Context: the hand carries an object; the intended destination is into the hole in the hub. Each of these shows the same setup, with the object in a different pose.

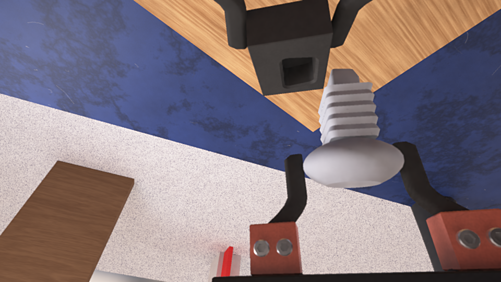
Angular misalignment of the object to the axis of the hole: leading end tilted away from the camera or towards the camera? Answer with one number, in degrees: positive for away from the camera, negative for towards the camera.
1

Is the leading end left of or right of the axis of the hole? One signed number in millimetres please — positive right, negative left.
16.2

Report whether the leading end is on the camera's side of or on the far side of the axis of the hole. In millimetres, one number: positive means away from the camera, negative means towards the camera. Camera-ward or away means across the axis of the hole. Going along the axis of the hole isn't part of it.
9.8

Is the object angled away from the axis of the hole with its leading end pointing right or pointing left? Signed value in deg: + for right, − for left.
2

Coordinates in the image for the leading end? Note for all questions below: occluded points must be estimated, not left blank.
(339, 78)

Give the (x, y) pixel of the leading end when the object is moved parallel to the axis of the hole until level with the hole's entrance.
(339, 77)

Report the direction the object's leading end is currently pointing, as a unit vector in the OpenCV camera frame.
[0.00, -0.96, 0.29]

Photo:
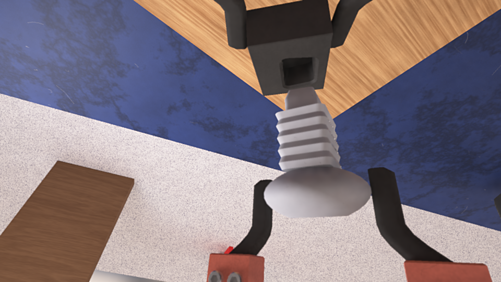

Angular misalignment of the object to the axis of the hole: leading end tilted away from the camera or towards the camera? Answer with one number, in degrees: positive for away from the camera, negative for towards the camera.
0

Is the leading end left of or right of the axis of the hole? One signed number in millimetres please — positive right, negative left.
1.4

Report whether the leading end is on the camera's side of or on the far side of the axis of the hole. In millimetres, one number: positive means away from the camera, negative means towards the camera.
-1.8

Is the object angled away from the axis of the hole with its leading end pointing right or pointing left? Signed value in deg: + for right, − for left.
0

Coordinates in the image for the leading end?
(305, 96)

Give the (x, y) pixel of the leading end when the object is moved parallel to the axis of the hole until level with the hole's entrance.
(302, 70)

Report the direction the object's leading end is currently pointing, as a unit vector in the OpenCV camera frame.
[-0.04, -0.96, 0.29]

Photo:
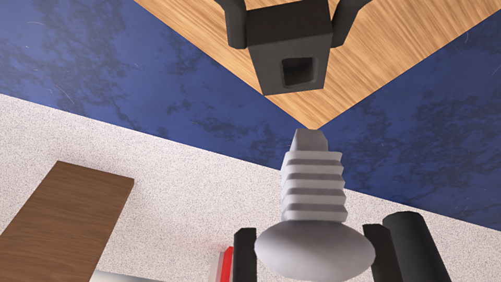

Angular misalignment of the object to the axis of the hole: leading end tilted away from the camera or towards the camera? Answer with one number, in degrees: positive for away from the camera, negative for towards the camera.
6

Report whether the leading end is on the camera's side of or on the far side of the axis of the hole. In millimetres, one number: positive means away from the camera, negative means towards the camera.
-3.4

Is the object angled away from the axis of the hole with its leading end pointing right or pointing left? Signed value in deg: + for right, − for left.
3

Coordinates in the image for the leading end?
(306, 137)

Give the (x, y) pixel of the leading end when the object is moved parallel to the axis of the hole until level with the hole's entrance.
(298, 69)

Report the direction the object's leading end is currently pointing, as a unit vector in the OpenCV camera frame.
[0.04, -0.93, 0.37]

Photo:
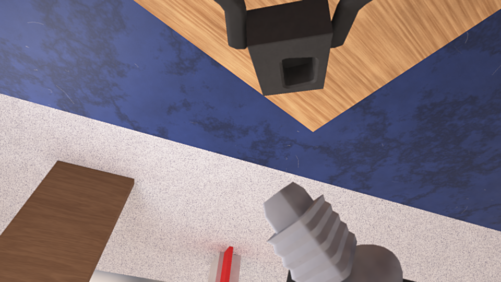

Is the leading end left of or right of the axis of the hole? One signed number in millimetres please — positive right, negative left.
-11.7

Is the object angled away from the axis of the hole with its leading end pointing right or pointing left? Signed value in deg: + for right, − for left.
-33

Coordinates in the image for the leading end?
(279, 191)

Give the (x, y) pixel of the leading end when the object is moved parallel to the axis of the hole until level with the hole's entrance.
(271, 76)

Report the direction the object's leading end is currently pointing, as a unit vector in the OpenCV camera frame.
[-0.58, -0.77, 0.25]

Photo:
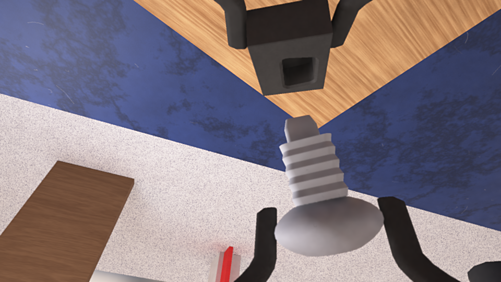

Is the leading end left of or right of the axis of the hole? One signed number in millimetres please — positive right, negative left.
-2.3

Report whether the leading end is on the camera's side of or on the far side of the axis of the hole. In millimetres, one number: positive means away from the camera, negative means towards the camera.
-1.2

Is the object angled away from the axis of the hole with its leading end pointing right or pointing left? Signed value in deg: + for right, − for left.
-9

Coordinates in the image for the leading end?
(298, 123)

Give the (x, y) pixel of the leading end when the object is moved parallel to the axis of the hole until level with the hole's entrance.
(293, 73)

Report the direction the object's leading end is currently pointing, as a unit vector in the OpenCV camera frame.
[-0.19, -0.93, 0.31]

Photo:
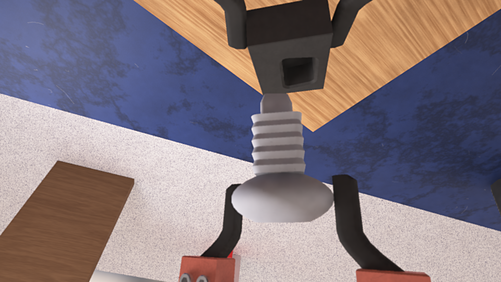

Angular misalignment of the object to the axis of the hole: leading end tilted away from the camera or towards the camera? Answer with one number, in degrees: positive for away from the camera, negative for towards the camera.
0

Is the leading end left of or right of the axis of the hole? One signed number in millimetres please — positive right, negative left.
-10.0

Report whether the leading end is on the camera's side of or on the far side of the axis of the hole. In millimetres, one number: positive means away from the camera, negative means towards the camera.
-2.1

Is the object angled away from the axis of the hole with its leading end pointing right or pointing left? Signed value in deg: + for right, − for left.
1

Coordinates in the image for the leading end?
(277, 101)

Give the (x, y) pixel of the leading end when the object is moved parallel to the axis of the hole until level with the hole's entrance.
(275, 74)

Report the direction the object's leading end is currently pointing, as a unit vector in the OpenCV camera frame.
[-0.01, -0.96, 0.28]
